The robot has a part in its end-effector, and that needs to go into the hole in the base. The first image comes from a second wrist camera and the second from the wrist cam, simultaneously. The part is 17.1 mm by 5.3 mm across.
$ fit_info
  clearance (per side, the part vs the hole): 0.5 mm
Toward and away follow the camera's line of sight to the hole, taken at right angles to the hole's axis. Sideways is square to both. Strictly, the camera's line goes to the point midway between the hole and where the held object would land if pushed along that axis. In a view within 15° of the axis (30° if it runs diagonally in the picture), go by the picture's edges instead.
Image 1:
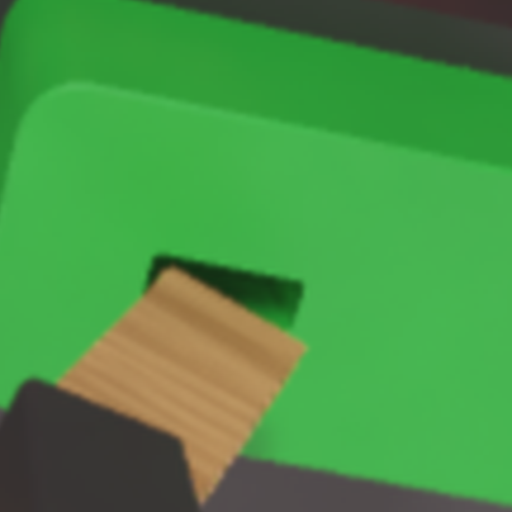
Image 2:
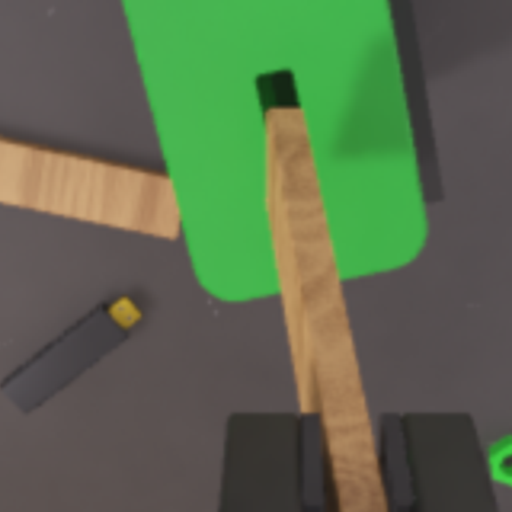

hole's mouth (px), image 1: [223, 292]
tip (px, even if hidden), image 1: [228, 324]
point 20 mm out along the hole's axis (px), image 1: [247, 357]
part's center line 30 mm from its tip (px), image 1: [152, 417]
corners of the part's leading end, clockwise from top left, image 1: [174, 272], [300, 346], [282, 376], [157, 303]
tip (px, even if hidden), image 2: [283, 155]
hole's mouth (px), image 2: [285, 128]
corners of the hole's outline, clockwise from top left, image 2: [253, 75], [292, 66], [316, 178], [278, 186]
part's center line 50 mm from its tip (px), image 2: [327, 386]
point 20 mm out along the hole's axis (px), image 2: [285, 160]
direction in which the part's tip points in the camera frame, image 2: [-0.11, -0.75, 0.65]
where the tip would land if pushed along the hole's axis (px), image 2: [283, 135]
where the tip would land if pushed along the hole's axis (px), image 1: [214, 286]
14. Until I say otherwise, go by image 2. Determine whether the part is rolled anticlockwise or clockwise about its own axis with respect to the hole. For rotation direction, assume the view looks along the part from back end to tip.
clockwise
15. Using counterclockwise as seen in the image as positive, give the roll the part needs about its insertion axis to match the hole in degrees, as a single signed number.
12.5
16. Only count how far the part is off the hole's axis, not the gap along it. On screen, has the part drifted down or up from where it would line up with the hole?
Down
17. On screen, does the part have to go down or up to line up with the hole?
Up
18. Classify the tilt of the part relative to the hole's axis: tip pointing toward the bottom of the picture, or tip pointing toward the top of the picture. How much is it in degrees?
up, 20.7 degrees
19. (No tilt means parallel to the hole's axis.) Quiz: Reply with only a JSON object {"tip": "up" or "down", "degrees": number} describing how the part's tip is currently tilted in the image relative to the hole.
{"tip": "up", "degrees": 20.7}
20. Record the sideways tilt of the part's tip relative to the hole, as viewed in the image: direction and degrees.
Left, 6.5°
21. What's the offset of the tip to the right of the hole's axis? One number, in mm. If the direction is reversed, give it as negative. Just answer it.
-0.2
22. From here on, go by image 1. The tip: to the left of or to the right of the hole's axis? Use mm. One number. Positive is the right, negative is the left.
-0.7
